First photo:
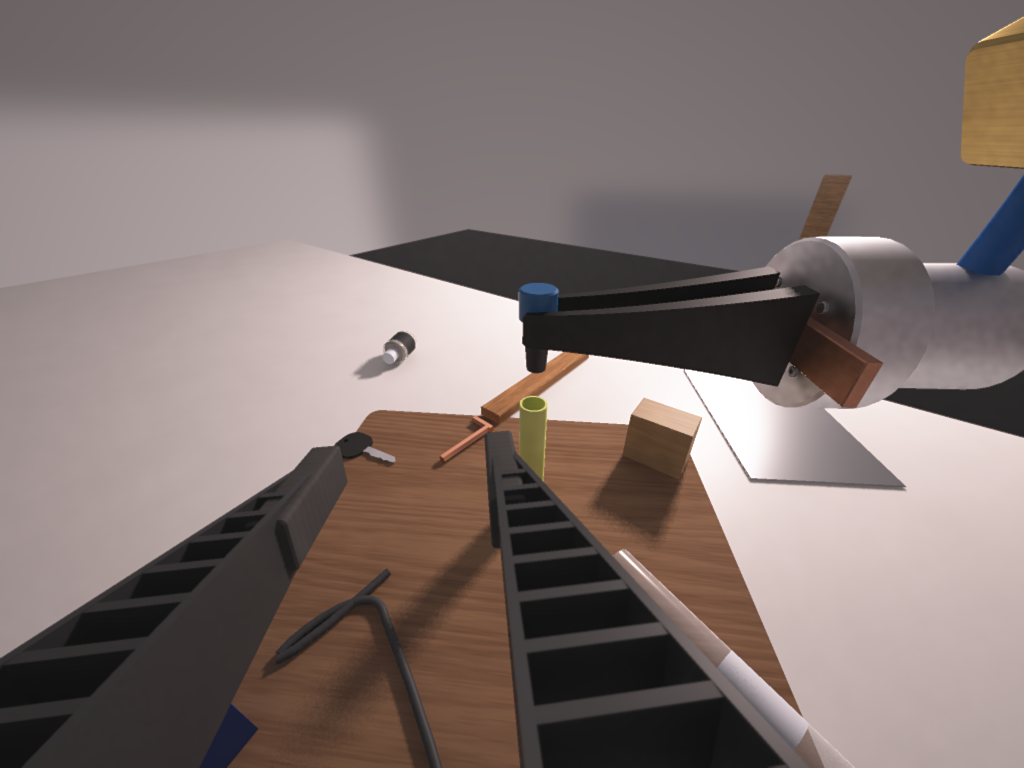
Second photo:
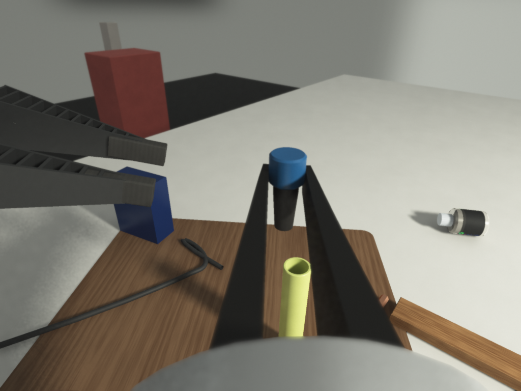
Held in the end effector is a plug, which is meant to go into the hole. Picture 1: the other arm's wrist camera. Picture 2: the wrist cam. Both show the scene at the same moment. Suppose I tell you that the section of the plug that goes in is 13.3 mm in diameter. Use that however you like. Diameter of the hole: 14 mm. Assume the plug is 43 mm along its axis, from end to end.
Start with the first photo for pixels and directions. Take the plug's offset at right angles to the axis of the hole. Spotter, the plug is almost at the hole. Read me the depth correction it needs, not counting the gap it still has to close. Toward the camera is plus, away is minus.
-9.7 mm
